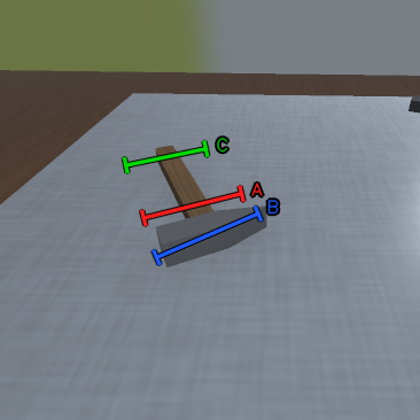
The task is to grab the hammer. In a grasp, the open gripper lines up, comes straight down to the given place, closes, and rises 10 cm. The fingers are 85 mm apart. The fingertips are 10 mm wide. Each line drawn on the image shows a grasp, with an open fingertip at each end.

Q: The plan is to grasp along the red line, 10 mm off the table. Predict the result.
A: It's held firmly, and lifts cleanly.
